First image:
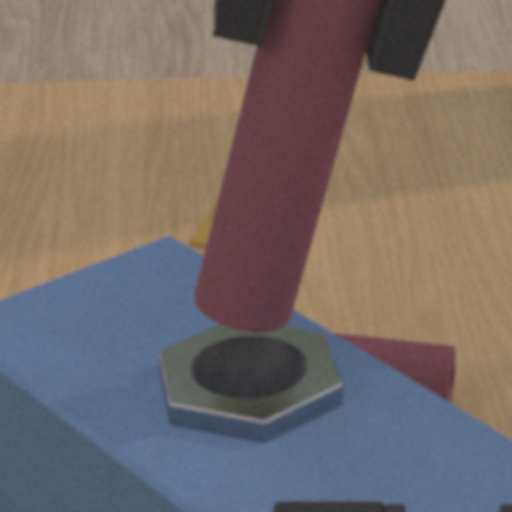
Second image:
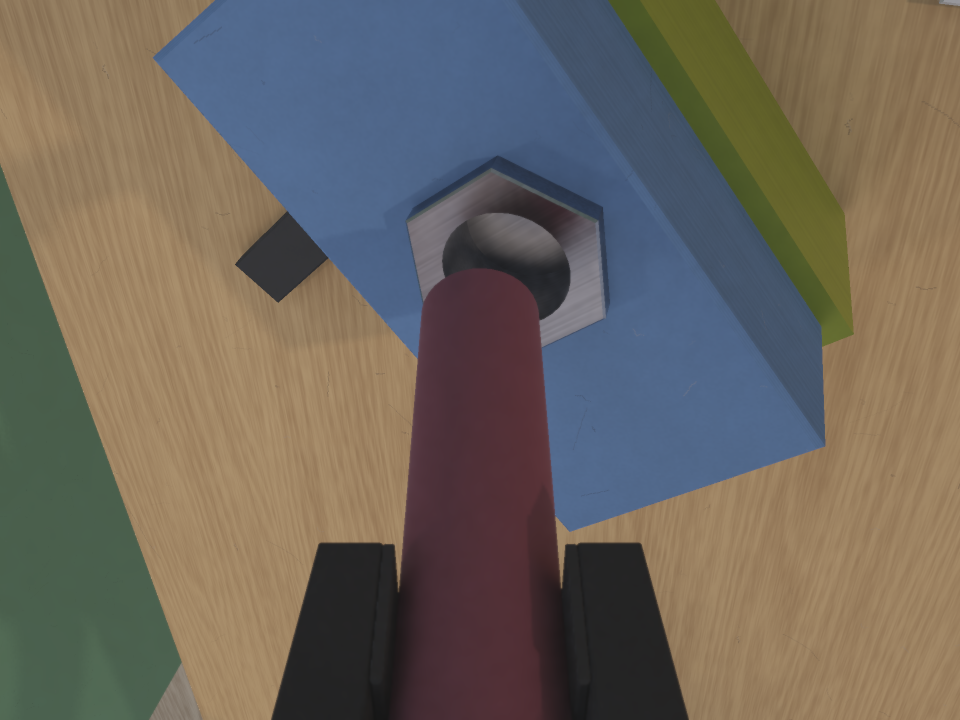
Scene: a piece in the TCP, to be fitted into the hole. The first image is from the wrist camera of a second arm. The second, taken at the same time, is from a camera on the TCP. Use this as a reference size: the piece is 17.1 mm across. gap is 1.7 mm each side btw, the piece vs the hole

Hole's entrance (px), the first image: (249, 366)
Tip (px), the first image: (242, 305)
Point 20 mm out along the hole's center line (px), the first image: (246, 267)
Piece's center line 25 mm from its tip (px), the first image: (276, 178)
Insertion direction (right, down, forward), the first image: [-0.03, 0.89, 0.45]
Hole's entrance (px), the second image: (505, 271)
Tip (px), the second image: (480, 317)
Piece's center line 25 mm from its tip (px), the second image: (480, 434)
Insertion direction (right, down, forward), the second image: [0.25, -0.60, 0.76]
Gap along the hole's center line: 12.6 mm
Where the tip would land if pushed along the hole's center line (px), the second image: (499, 271)
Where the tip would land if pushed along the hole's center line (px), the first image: (244, 367)
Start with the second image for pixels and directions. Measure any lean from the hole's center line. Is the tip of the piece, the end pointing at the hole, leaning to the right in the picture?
No
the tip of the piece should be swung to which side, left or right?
right
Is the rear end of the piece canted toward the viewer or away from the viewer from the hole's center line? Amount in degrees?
4.8° toward
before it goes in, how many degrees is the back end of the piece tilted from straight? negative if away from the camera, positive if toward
+4.8°
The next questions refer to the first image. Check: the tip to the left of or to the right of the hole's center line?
Left
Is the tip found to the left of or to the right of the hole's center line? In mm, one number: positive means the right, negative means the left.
-0.9
